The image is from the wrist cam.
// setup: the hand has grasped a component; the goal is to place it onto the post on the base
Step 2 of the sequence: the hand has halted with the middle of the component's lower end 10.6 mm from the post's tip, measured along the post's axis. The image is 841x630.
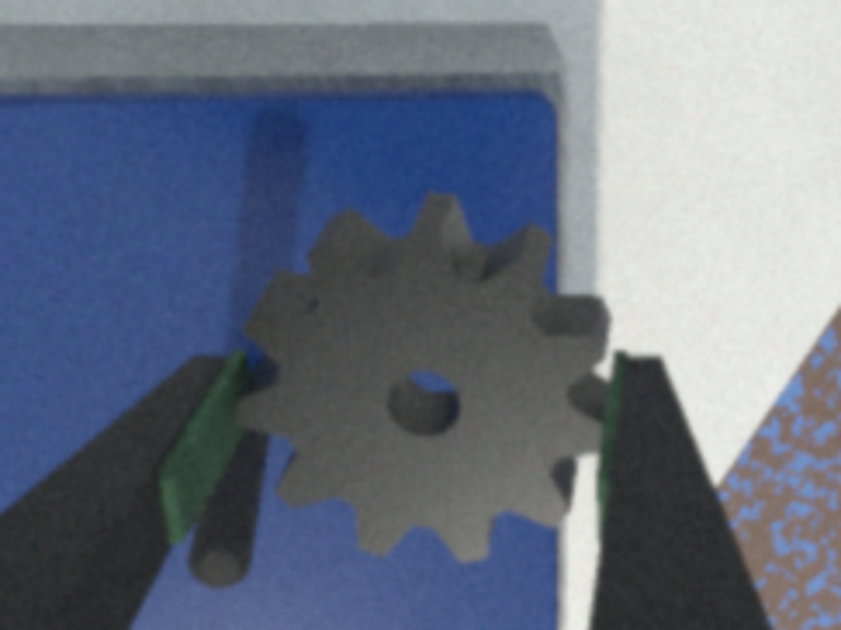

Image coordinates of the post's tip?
[218, 567]

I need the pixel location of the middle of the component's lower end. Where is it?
[439, 360]

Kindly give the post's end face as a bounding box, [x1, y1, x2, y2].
[199, 551, 238, 584]

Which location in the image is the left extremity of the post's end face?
[199, 567]

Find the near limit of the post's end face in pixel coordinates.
[219, 551]

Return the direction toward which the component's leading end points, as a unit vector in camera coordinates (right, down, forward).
[0.00, -0.41, 0.91]

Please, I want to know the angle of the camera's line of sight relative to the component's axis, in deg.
29°

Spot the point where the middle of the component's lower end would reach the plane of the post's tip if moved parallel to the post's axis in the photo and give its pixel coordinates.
[436, 324]

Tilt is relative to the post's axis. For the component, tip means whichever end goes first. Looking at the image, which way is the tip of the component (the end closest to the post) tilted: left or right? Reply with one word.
right

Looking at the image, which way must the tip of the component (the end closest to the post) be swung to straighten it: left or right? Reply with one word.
left

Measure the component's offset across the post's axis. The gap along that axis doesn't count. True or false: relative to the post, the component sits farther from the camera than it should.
False

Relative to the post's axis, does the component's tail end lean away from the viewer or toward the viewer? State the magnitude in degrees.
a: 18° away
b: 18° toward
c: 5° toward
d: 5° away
d

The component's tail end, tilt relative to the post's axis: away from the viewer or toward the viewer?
Away
